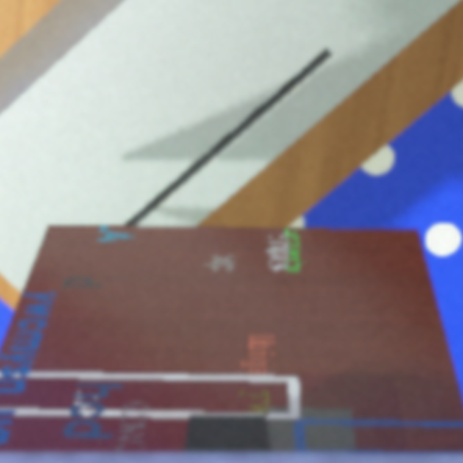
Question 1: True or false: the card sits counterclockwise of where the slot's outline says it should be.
False.

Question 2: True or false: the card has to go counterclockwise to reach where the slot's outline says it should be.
True.

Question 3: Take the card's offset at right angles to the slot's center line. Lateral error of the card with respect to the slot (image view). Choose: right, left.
Right

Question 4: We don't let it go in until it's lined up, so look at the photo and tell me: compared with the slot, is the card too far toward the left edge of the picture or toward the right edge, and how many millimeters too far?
Toward the right edge, 5 mm

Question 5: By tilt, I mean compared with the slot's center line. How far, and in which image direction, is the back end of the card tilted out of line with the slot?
2° to the left

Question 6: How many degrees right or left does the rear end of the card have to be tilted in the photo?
2° right.

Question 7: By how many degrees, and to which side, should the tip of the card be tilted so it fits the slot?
2° to the left

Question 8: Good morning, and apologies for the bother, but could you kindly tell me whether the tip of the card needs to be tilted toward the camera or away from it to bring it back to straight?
Toward

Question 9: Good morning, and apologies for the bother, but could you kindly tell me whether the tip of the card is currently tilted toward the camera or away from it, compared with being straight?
Away

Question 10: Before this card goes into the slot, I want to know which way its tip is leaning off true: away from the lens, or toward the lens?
Away from the lens

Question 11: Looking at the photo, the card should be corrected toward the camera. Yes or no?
Yes
